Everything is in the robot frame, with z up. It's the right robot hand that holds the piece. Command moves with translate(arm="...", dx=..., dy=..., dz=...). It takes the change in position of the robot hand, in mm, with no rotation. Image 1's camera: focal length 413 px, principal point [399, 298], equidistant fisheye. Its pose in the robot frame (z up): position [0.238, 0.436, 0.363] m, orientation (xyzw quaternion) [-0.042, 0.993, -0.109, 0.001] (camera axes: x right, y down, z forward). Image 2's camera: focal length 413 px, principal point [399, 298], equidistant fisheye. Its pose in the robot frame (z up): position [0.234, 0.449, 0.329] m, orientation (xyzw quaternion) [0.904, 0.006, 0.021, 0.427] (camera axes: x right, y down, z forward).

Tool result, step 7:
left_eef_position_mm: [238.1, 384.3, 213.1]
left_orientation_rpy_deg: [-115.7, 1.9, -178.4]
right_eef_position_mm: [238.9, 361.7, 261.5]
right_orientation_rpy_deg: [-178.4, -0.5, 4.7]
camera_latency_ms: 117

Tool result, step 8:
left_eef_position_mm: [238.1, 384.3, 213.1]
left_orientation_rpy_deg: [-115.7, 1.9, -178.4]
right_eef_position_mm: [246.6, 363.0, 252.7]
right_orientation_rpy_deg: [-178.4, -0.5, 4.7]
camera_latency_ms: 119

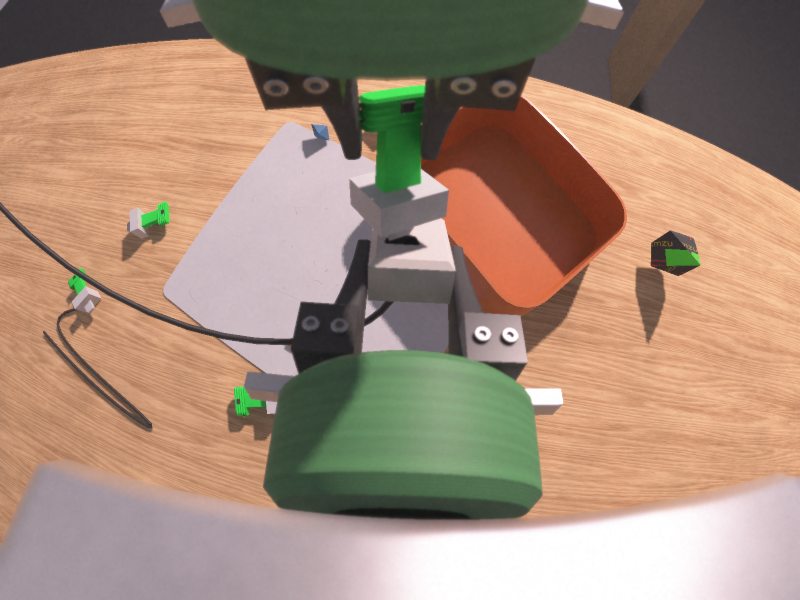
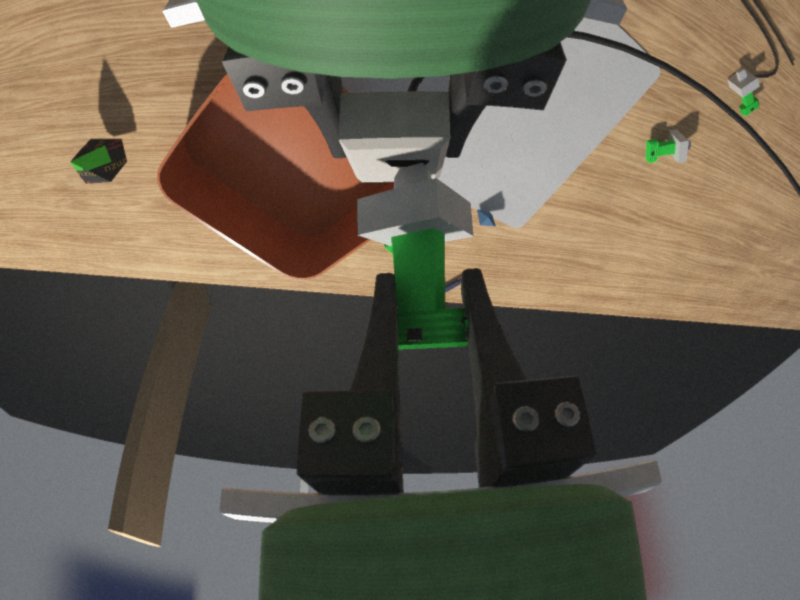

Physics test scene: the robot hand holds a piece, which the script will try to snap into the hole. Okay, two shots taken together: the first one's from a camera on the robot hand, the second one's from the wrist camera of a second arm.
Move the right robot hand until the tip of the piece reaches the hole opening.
translate(arm="right", dx=-2.0, dy=2.4, dz=1.0)
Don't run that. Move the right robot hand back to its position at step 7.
translate(arm="right", dx=-7.7, dy=-1.3, dz=8.8)
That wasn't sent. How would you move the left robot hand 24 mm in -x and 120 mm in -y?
translate(arm="left", dx=-24.0, dy=-120.0, dz=0.0)
